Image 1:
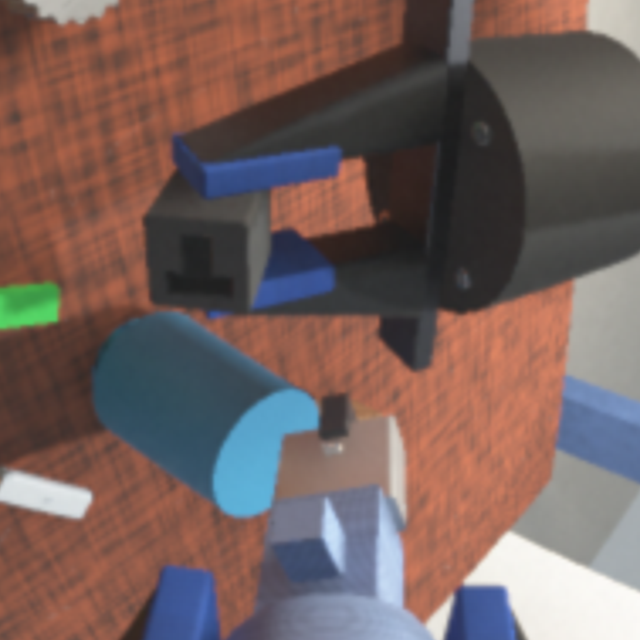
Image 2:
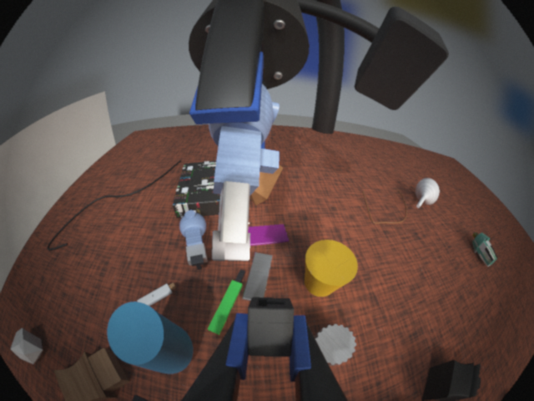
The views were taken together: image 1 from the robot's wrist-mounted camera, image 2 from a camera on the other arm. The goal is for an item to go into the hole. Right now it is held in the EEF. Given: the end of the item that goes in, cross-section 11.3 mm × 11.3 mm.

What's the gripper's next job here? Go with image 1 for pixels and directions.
Turn the item 18° clockwise, as seen from its tail end. Shift the item 30 mm left and 7 mm to the near side. Then slide it straight in.
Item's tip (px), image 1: [344, 419]
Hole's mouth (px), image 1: [196, 266]
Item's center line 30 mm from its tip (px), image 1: [335, 568]
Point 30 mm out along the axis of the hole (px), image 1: [148, 369]
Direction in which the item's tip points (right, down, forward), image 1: [0.05, -0.35, 0.93]
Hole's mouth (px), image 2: [271, 302]
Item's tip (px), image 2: [230, 259]
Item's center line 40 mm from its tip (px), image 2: [237, 141]
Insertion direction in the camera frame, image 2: [-0.03, 0.97, -0.24]
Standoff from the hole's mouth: 21 mm
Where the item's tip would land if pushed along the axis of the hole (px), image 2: [229, 323]
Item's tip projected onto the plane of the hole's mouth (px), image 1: [353, 341]

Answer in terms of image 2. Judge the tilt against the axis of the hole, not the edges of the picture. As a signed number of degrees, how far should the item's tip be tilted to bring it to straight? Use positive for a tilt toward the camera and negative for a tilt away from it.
+2°
